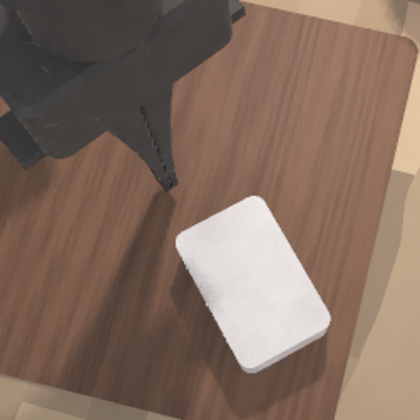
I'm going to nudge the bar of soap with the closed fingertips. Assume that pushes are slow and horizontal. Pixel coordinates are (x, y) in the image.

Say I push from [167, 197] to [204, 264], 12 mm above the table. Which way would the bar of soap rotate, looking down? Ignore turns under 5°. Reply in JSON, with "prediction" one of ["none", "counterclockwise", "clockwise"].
{"prediction": "counterclockwise"}
